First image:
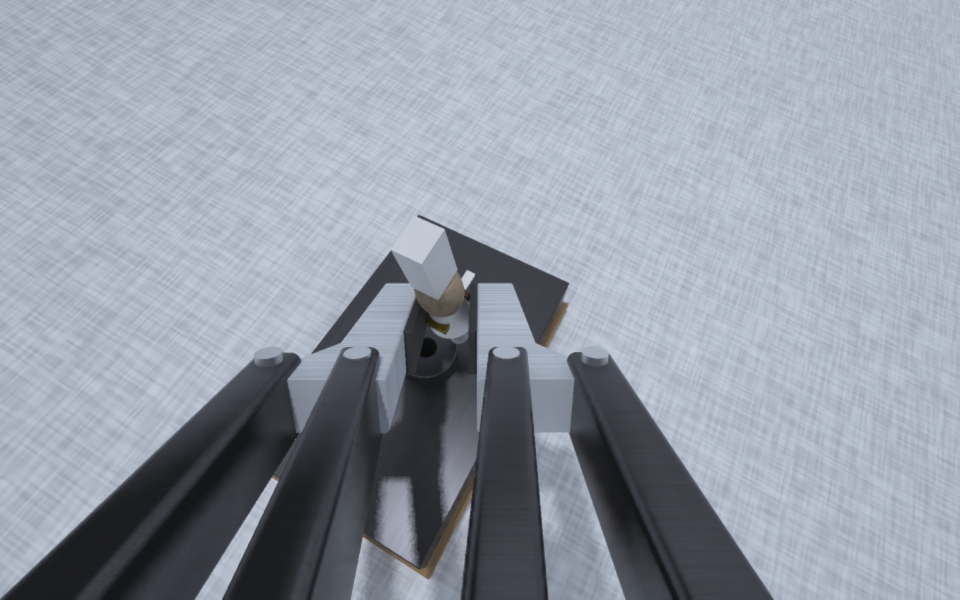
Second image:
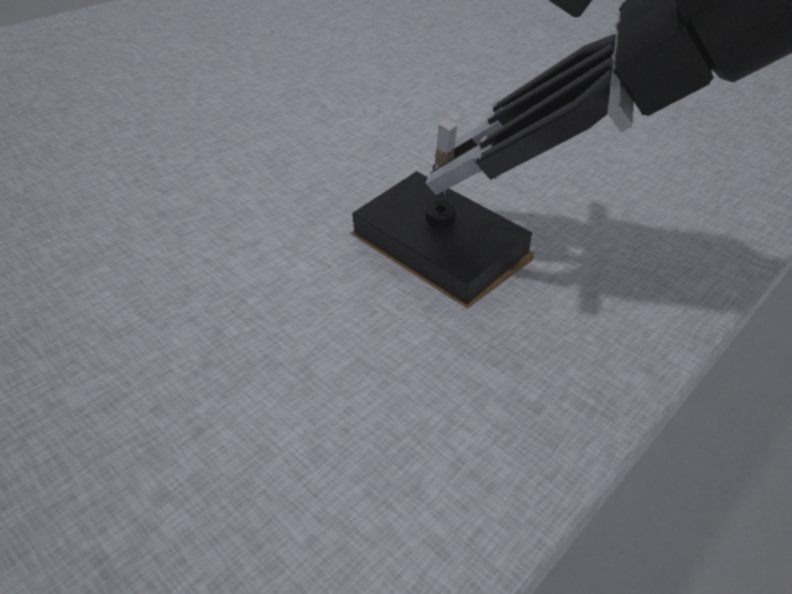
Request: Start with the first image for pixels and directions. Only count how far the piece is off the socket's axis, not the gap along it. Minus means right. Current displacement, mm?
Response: -10.6 mm
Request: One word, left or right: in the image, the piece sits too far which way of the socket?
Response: right
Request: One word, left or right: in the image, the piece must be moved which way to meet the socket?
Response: left
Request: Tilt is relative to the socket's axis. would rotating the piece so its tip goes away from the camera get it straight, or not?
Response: no
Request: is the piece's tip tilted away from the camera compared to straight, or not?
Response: yes
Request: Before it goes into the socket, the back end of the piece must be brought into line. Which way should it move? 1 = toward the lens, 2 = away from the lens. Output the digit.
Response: 2
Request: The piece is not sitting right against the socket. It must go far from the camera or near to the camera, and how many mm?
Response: Near to the camera, by 0.9 mm.
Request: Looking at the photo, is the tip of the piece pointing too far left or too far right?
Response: It's pointing too far right.
